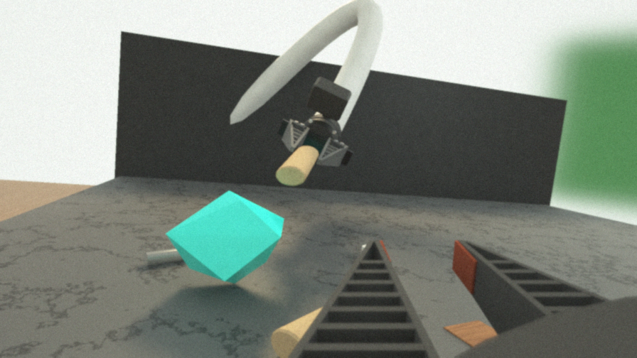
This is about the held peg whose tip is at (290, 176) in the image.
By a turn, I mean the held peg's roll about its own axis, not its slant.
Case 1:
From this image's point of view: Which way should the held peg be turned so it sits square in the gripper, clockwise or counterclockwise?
clockwise
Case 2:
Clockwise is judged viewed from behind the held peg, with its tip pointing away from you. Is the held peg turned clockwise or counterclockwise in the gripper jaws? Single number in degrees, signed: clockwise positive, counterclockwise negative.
20
